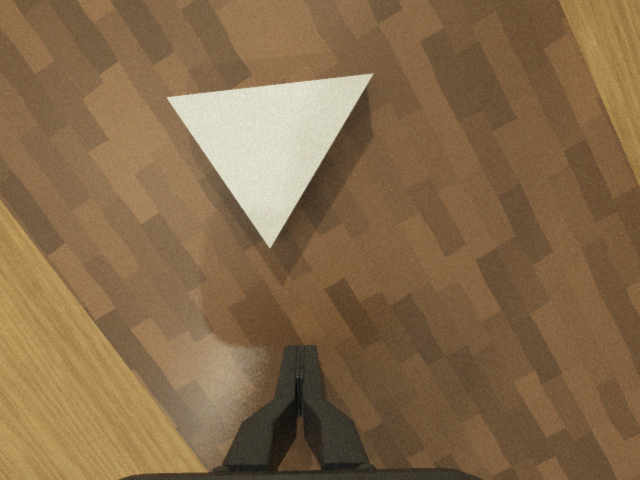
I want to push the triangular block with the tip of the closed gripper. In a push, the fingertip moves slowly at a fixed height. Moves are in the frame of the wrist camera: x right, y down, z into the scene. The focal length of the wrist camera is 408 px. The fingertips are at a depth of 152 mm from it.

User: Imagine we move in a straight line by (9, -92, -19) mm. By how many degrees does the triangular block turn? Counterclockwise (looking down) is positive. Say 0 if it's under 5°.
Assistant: 19

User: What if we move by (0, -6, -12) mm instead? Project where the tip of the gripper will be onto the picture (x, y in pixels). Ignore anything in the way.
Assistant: (299, 357)

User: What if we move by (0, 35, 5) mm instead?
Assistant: (302, 451)
